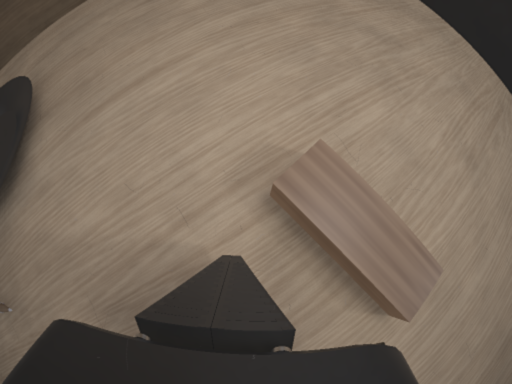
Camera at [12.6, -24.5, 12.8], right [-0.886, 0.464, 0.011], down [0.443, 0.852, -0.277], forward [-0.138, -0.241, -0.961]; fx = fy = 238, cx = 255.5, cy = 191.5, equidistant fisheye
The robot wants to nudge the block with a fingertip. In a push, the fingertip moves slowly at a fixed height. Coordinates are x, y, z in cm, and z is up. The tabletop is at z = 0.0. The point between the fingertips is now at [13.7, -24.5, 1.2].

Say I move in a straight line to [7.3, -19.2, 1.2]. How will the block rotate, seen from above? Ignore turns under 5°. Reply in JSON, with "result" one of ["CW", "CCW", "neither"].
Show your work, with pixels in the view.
The push goes from [232, 268] to [388, 292].
In the view, it goes mostly right.
The center of mass is at [362, 235].
The push's line passes below the center of mass.
Pushing right, below the center of mass, turns it counterclockwise.
Answer: {"result": "CCW"}
